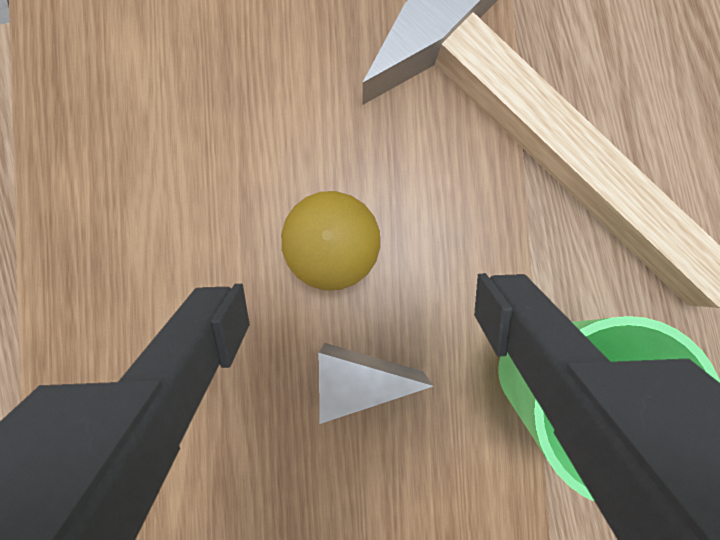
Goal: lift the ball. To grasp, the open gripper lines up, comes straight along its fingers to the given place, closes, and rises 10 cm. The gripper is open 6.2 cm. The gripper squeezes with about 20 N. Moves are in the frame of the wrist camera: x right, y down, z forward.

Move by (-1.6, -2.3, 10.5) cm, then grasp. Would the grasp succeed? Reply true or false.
true

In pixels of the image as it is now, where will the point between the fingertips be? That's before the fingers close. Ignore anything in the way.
(329, 242)
